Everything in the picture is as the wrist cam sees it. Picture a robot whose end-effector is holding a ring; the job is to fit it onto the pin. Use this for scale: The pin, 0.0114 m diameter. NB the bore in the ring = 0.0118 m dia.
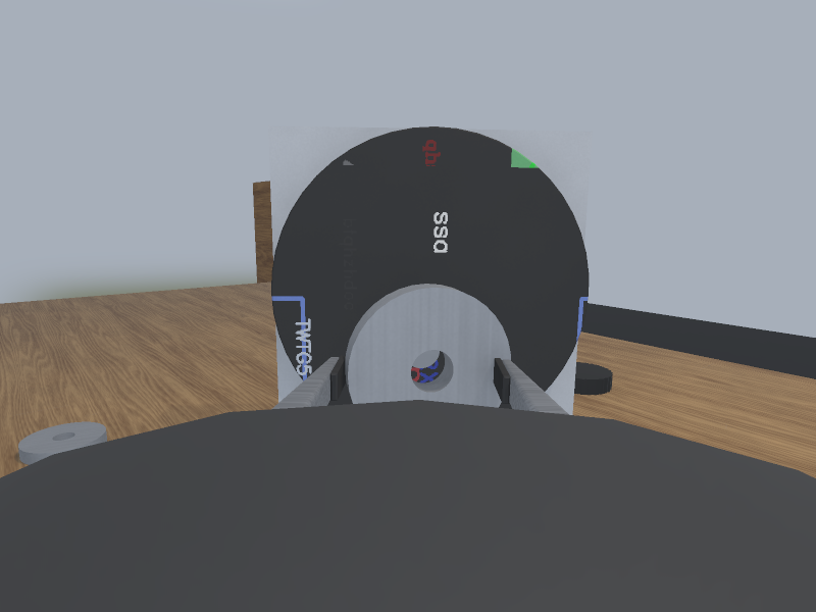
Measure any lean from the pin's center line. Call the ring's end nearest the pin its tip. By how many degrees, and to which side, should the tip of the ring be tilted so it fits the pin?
10° to the right
